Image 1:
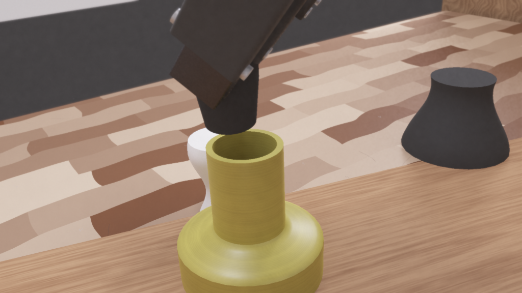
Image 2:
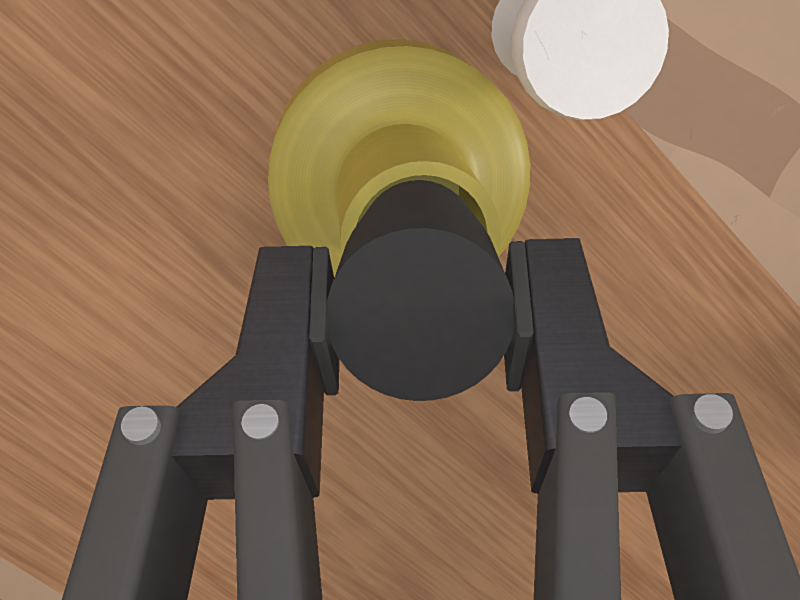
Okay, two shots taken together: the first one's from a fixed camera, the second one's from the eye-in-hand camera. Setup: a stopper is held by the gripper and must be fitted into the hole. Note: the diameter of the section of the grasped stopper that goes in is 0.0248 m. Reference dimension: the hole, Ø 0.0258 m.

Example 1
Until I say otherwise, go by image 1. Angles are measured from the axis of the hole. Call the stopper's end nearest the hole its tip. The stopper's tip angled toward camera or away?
away
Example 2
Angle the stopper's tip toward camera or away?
toward
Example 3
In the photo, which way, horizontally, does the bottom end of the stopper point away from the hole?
Right
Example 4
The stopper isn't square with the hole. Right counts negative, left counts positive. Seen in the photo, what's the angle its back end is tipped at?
2°
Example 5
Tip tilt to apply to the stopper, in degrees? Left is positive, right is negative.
+2°
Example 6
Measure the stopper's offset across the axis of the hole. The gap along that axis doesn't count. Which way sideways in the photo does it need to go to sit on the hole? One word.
right
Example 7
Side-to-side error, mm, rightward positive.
-4.8 mm
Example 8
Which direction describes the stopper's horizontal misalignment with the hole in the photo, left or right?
Left
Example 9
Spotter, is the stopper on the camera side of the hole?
No
